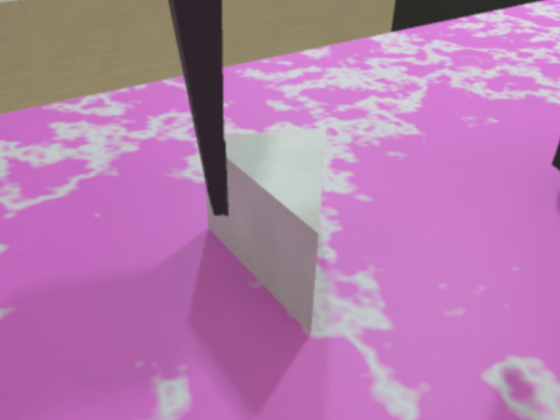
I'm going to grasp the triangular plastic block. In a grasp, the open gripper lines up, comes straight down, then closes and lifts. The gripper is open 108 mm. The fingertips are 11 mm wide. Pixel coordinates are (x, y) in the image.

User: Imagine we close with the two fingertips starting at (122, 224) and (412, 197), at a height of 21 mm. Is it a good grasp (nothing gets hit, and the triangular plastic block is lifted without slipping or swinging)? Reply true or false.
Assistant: true
